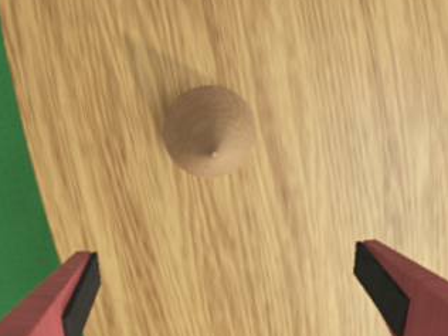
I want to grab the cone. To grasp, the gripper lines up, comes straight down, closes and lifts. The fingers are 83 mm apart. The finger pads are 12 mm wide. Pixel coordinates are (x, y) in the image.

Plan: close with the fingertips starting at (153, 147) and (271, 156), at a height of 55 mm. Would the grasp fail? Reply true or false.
false
